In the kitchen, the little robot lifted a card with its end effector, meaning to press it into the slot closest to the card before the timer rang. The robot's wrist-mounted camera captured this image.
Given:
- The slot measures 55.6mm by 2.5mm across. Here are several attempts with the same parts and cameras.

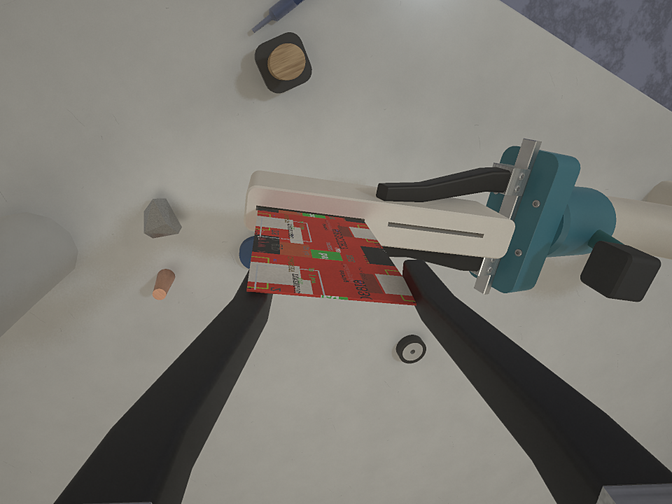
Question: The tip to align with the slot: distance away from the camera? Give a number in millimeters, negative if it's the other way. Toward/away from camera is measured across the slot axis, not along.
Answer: -0.1
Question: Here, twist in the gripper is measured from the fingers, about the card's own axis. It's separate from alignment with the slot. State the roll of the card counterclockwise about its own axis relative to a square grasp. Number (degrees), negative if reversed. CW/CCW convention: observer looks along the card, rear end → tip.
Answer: -9
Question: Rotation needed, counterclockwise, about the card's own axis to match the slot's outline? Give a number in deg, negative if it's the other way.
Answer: 0
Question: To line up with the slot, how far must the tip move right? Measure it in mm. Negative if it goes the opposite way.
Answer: -0.3
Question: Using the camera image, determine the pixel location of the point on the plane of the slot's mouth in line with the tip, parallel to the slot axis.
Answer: (312, 214)
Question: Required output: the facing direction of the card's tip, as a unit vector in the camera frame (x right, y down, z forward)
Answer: [-0.14, -0.37, 0.92]

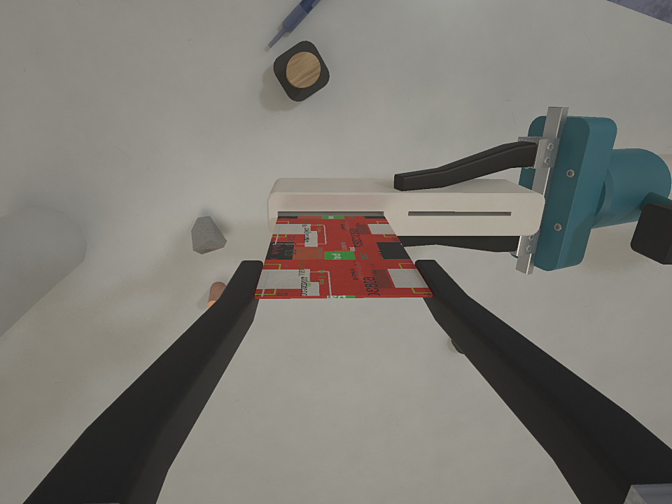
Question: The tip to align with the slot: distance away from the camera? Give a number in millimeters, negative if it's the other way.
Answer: 0.0
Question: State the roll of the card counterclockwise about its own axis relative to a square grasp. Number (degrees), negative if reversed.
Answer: 0
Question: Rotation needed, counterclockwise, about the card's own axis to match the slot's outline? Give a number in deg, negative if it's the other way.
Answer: 0
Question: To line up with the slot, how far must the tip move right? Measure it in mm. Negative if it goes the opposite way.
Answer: 0.0
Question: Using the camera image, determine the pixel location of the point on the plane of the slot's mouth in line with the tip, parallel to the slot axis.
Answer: (331, 213)
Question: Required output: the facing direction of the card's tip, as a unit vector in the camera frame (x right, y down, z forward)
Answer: [-0.05, -0.36, 0.93]

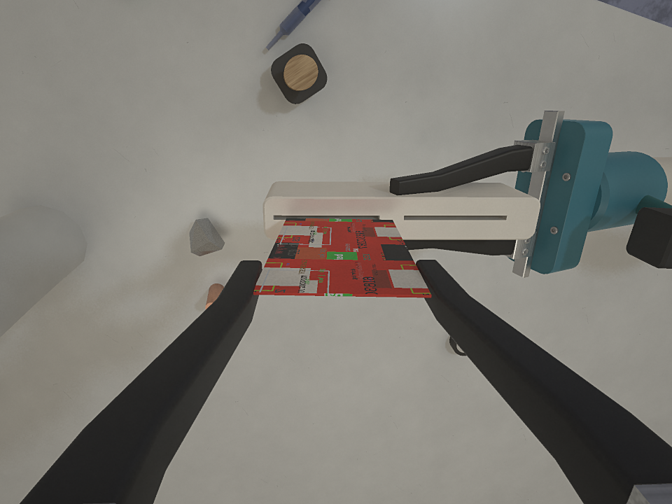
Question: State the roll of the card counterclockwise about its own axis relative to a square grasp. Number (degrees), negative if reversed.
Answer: 0
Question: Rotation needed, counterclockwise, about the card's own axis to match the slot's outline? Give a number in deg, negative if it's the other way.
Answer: 0
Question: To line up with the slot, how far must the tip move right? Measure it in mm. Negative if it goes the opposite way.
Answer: -6.2
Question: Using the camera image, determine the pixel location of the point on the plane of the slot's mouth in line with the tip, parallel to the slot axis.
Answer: (338, 216)
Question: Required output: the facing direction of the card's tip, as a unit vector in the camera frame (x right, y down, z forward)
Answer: [0.01, -0.34, 0.94]
